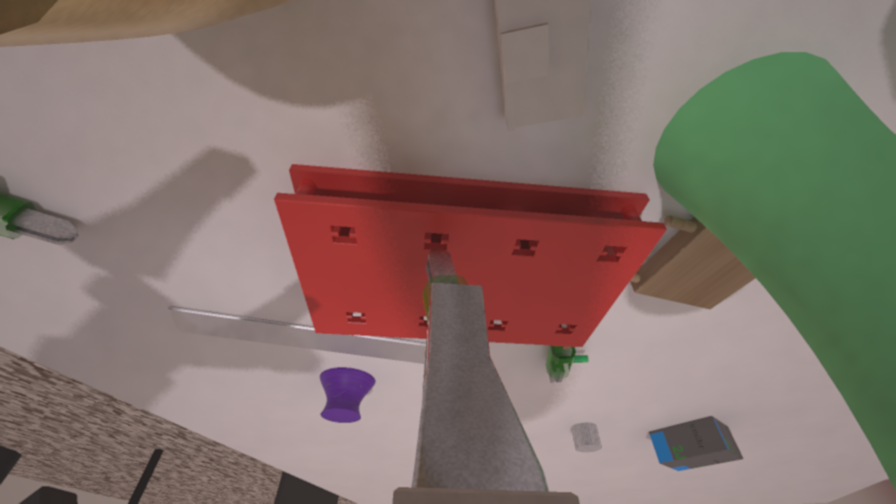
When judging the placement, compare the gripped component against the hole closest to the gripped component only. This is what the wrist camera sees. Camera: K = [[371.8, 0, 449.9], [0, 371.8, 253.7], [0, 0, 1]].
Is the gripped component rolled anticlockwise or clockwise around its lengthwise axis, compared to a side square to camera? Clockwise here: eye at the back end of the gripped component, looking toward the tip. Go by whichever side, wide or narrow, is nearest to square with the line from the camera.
Clockwise

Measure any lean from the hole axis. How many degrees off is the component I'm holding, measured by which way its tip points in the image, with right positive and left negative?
-11°

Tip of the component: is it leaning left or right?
Left.
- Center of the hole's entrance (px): (436, 242)
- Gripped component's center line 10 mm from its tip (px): (441, 275)
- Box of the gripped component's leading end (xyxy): [429, 249, 441, 256]
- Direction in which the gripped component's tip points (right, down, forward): [-0.20, -0.70, 0.69]
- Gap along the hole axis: 5.1 mm
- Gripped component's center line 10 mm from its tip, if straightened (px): (434, 276)
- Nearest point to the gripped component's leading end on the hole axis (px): (435, 253)
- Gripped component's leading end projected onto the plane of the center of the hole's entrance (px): (436, 242)
